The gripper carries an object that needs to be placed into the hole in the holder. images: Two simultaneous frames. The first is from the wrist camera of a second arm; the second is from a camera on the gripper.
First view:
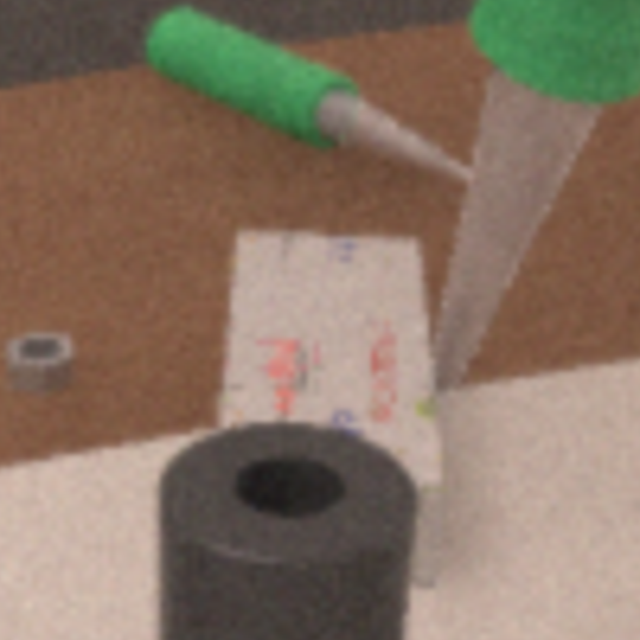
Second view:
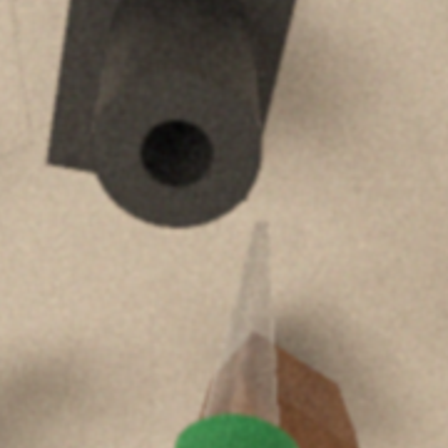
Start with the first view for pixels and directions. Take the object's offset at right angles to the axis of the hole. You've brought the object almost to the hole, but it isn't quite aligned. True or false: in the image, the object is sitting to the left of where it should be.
False
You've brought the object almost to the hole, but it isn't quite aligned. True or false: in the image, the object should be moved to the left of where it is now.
True
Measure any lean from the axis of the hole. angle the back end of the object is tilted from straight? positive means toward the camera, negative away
+11°
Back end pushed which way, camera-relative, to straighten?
Away from the camera.
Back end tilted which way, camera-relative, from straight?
Toward the camera.
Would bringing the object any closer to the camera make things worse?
No
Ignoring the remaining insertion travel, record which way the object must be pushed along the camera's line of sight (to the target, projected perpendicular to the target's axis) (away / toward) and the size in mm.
Toward, 8 mm
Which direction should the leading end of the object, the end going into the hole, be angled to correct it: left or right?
right
